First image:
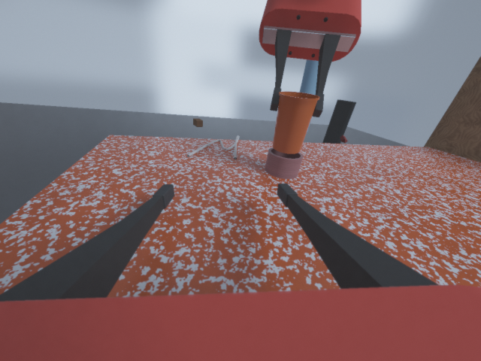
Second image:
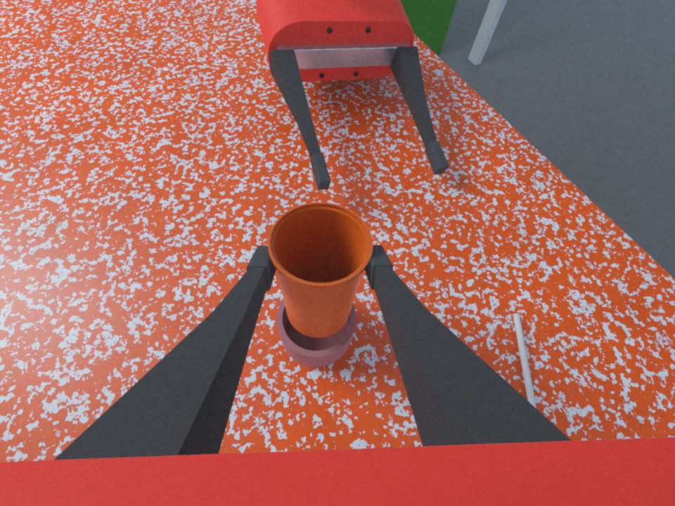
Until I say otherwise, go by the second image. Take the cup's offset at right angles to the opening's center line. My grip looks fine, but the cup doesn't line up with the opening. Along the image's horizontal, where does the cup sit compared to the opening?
To the right of it.
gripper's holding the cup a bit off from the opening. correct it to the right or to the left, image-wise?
to the left
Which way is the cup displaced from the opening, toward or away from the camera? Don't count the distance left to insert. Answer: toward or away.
away
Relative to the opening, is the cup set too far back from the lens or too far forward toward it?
Too far back from the lens, 2.7 mm.
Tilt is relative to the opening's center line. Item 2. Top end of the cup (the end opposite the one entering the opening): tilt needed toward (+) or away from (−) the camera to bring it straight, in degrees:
6°
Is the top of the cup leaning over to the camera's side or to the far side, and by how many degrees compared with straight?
To the far side, 6 degrees.
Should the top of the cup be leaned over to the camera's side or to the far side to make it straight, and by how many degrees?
To the camera's side, 6 degrees.
